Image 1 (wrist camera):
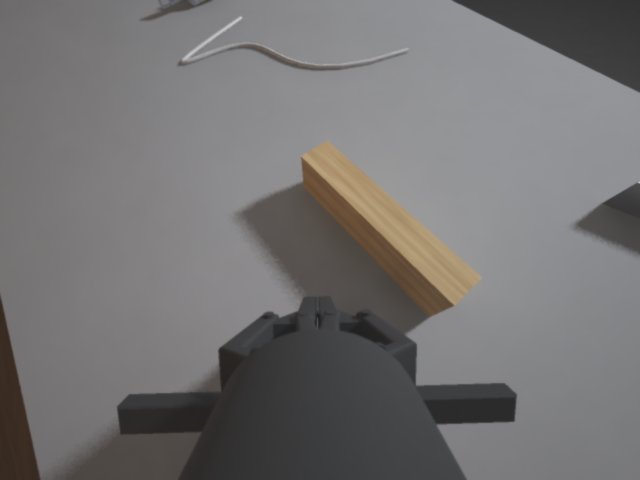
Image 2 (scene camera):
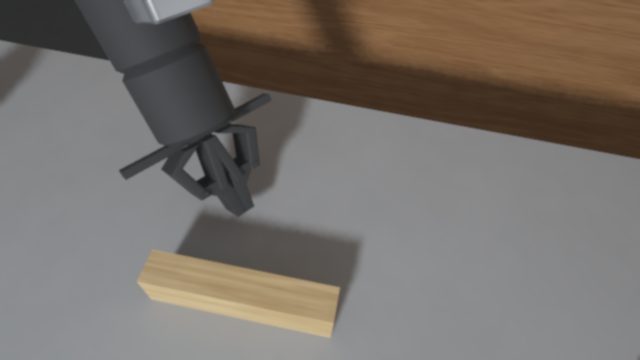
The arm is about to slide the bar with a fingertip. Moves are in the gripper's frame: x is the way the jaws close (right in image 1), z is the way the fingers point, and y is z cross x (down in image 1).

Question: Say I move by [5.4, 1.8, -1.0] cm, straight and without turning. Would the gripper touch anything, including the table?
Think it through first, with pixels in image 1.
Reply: Path of the gripper's tip: [317, 316] to [421, 353]
Height above the table: 1.4 cm to 1.2 cm
Nothing is in the way.
Answer: No.
